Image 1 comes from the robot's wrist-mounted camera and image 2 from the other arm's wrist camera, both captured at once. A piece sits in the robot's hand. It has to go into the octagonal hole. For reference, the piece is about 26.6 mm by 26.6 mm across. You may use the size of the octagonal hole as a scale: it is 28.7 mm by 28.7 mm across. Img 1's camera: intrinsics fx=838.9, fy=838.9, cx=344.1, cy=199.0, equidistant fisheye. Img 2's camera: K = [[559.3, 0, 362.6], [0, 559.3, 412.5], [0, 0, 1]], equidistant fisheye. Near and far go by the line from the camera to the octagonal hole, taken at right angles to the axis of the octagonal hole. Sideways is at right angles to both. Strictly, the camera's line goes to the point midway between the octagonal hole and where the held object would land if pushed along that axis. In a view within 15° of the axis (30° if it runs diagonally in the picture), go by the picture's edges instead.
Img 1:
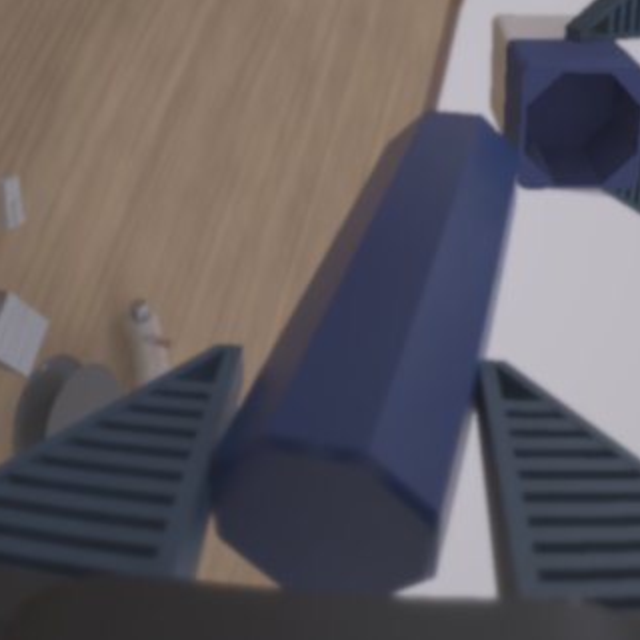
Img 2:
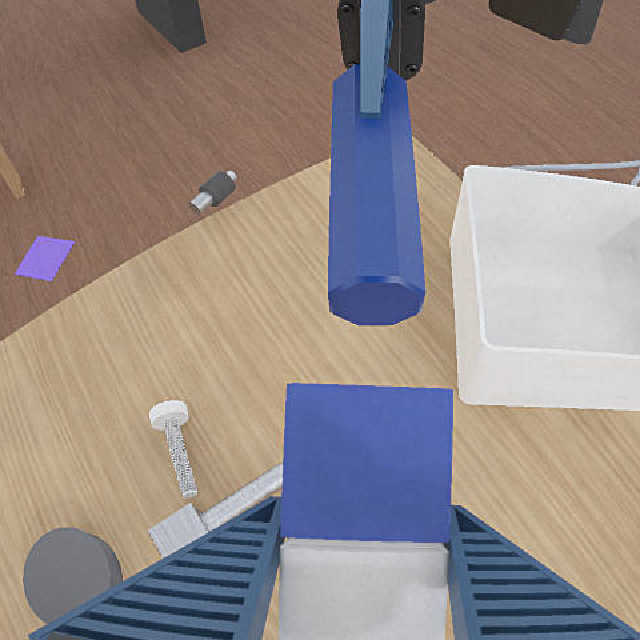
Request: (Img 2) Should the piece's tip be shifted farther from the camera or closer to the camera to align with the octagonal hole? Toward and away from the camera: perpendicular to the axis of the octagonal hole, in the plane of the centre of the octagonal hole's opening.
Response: Closer
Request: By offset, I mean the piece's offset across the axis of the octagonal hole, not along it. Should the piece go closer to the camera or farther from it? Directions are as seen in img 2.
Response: Closer
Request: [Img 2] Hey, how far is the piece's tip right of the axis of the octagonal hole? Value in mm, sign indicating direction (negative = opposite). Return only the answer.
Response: +1.2
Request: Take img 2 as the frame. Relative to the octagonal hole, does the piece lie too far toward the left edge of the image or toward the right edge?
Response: It lies too far toward the right edge.
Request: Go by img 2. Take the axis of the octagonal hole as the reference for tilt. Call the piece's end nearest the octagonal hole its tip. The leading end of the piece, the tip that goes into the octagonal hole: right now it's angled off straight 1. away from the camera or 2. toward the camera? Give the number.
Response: 2
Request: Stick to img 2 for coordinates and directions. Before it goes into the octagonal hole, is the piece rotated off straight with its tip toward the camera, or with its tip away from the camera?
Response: It's rotated with its tip toward the camera.
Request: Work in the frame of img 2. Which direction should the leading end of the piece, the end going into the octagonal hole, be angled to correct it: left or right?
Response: left
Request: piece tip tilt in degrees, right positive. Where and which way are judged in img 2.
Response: 3
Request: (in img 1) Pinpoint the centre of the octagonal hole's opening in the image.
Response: (583, 130)
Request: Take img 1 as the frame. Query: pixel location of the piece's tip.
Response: (453, 171)
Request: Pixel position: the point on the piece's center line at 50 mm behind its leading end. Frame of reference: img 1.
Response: (402, 309)
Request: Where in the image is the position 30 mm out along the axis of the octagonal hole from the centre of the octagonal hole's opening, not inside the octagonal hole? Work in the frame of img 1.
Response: (614, 179)
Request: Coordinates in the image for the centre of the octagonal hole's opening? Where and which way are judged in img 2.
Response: (368, 397)
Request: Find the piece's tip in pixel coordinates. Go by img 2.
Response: (376, 305)
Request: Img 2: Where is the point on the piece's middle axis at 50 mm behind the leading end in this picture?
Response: (372, 174)
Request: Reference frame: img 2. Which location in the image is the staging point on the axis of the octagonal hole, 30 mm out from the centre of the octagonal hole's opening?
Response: (372, 261)
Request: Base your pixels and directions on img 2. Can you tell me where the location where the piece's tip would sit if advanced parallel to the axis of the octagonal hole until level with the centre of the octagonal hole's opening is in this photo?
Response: (373, 414)
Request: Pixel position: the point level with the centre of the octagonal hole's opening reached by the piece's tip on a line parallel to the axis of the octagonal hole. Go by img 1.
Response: (443, 121)
